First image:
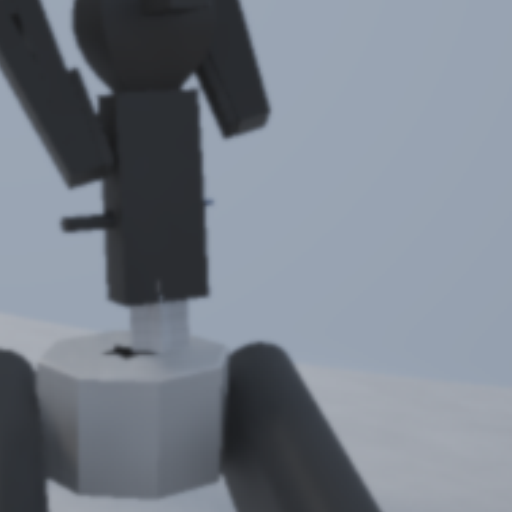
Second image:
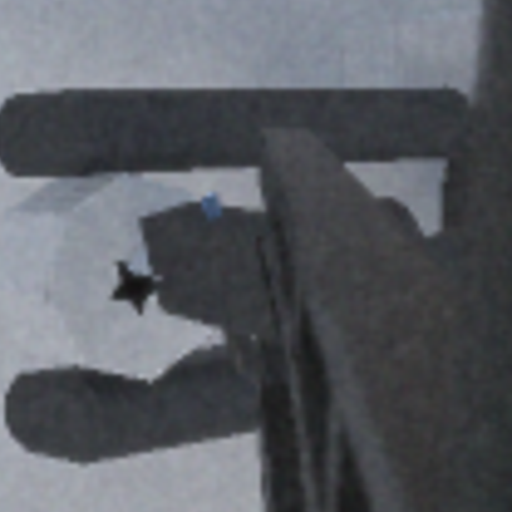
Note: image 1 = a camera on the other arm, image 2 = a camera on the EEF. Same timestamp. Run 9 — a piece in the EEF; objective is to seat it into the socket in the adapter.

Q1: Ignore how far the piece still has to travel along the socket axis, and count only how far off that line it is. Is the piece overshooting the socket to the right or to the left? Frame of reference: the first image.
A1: right

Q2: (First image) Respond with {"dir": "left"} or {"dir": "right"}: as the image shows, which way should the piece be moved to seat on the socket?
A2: {"dir": "left"}

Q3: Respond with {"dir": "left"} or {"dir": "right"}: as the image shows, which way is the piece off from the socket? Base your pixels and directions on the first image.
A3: {"dir": "right"}

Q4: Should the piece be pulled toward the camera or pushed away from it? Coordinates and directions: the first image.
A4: pushed

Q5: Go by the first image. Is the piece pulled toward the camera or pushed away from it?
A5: pulled

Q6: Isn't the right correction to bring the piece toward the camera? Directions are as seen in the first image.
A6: No

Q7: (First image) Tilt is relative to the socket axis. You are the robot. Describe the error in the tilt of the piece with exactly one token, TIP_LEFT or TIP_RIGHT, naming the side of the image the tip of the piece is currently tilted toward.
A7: TIP_RIGHT

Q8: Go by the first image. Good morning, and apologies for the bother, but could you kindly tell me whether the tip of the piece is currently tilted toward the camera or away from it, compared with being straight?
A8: Toward

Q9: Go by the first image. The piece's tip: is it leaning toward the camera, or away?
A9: toward

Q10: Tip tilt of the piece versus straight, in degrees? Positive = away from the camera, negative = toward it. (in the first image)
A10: -4°
